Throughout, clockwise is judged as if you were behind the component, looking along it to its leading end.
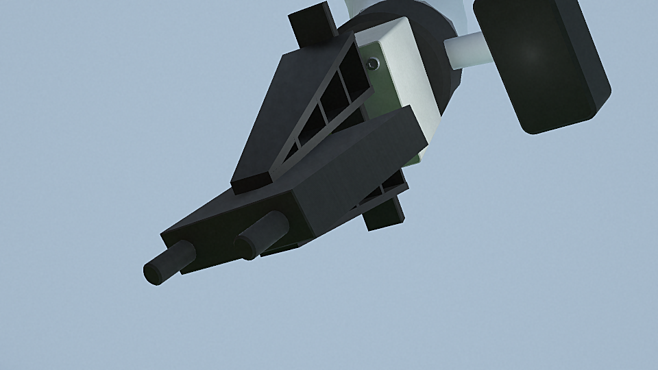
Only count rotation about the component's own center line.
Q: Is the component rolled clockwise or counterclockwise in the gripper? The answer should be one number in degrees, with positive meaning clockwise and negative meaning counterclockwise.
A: +6.9
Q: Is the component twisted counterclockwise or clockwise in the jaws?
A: clockwise
